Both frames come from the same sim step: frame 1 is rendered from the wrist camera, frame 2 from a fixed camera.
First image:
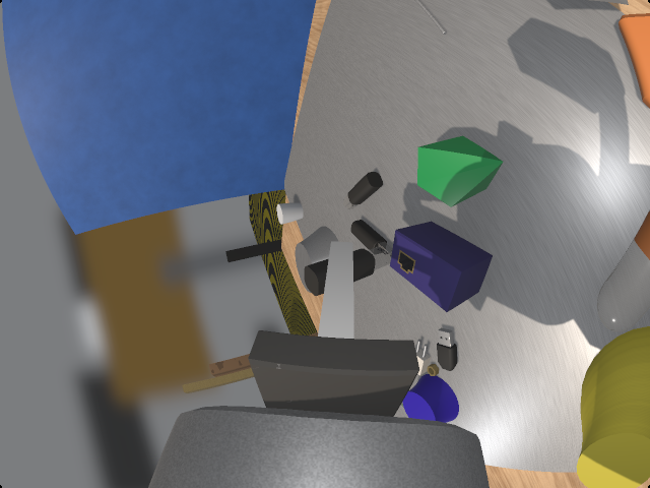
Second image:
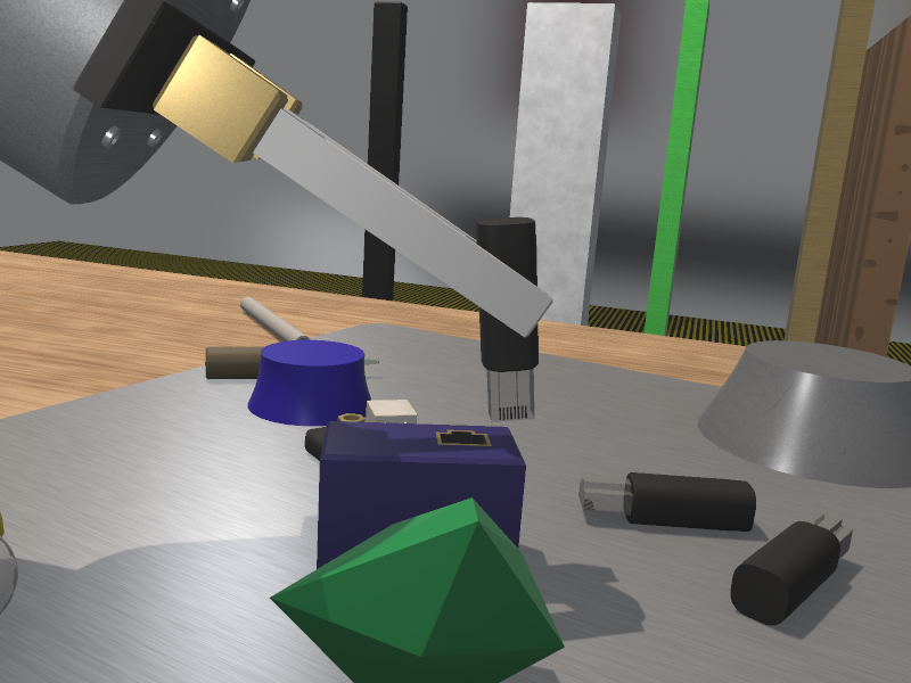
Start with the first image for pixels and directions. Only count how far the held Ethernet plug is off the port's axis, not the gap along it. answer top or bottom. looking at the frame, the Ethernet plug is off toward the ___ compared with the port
top
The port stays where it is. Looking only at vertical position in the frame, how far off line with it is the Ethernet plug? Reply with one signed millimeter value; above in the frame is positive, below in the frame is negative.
+8 mm
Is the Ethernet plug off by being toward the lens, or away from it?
Away from the lens, 10 mm.
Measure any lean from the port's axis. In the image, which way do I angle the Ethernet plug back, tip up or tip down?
Tip down
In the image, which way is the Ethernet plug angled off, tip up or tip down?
Tip up
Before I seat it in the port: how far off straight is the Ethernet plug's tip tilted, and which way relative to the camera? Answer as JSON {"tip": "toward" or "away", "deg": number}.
{"tip": "away", "deg": 6}
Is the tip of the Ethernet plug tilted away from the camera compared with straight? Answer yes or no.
yes
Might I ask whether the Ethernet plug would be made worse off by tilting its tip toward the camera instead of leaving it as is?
No
